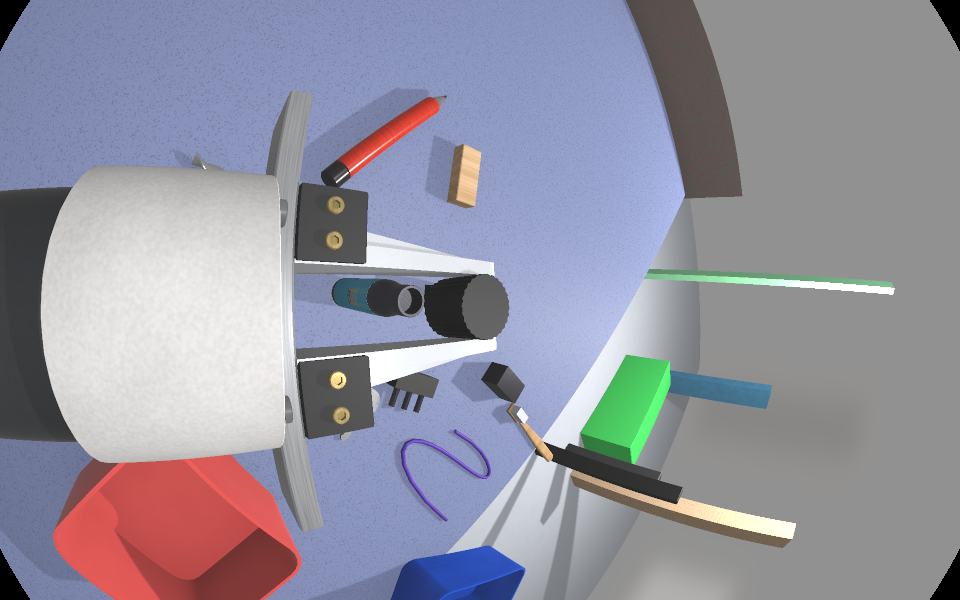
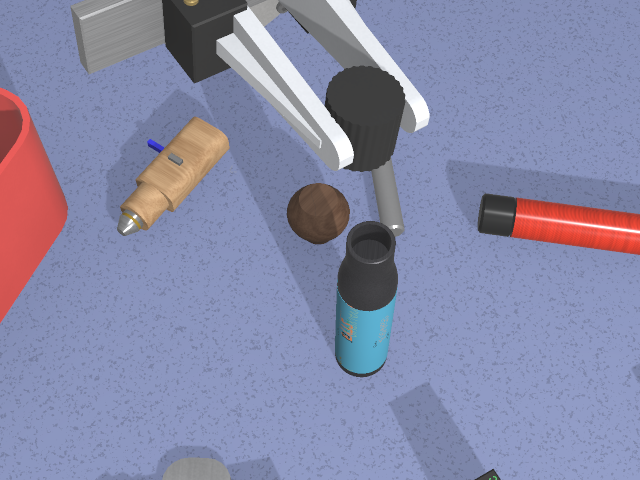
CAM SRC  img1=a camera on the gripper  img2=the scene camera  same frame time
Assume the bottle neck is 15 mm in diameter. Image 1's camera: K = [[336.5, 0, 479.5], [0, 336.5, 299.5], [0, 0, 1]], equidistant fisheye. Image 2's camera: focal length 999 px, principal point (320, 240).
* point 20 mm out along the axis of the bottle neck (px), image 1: (437, 304)
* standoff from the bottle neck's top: 40.3 mm
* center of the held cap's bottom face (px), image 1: (448, 307)
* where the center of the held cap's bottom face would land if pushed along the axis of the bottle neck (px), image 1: (392, 300)
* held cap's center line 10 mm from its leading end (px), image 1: (467, 307)
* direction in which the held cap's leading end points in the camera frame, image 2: [-0.08, 0.54, 0.84]
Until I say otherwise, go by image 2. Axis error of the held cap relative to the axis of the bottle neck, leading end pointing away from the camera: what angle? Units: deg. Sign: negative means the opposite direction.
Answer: -4
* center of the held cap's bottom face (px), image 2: (357, 141)
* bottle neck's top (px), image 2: (371, 241)
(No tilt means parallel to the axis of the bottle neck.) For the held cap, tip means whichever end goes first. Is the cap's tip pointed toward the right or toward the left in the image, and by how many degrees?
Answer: Toward the left, 4°
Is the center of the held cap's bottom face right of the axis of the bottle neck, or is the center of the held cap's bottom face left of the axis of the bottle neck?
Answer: left
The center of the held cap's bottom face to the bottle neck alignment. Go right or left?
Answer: right
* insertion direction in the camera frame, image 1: [-0.69, -0.06, 0.72]
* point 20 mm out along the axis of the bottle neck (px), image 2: (374, 207)
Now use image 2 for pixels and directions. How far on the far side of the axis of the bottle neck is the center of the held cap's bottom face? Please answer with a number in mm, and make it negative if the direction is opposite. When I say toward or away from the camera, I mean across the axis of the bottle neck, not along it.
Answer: 8.1
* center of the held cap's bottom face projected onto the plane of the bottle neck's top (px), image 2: (353, 217)
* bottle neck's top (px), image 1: (411, 301)
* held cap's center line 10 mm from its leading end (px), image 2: (362, 118)
